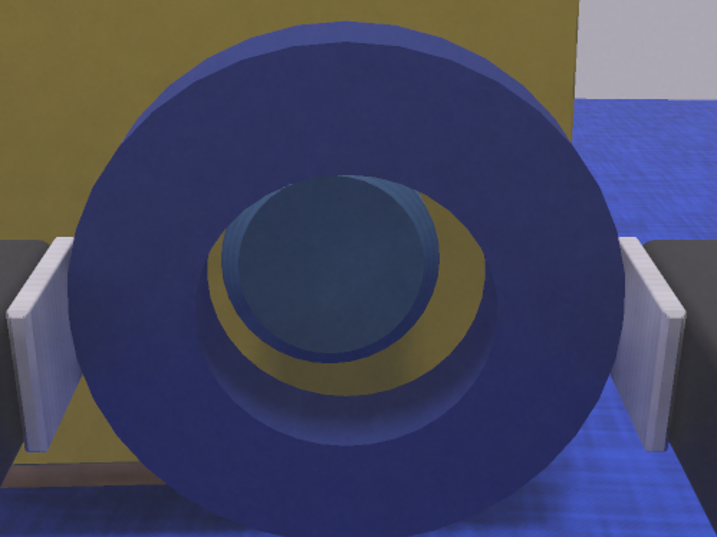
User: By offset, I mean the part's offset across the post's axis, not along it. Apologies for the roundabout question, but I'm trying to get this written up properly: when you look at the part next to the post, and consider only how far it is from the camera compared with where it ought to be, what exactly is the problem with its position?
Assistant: It's too close to the camera

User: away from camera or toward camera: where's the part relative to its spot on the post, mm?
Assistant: toward camera, 1.1 mm

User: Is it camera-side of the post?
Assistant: Yes.

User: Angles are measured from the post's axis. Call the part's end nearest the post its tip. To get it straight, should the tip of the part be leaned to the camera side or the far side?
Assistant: Lean it 7° to the far side.

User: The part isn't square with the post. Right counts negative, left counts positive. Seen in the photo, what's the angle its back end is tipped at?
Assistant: 3°

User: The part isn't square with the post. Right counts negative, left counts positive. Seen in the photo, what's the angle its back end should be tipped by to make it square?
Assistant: -3°

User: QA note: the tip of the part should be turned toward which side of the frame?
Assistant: Left

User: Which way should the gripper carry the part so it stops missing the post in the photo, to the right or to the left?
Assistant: It should carry it to the left.

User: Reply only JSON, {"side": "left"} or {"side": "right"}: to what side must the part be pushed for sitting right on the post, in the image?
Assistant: {"side": "left"}
